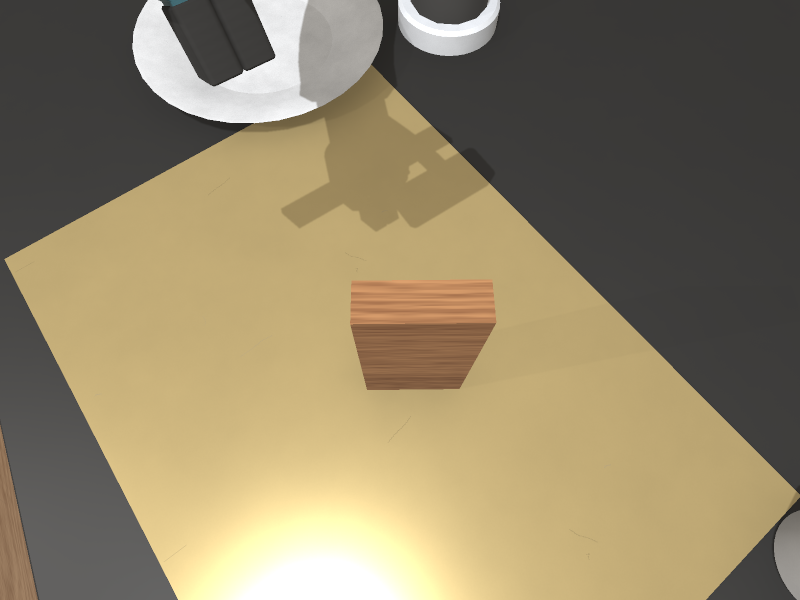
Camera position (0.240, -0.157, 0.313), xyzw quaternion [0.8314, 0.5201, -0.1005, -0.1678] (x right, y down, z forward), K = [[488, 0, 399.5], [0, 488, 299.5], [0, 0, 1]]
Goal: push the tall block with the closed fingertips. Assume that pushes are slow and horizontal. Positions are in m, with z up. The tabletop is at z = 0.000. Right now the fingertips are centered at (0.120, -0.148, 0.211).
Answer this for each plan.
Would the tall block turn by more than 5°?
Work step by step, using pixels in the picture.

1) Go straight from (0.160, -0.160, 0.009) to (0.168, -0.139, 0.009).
Center of mass: (416, 346)
Path: (334, 380) to (371, 378)
Looking along the push, its line passes 0.002 m right of the center of mass.
That leaves almost no lever to turn it.
Answer: No.
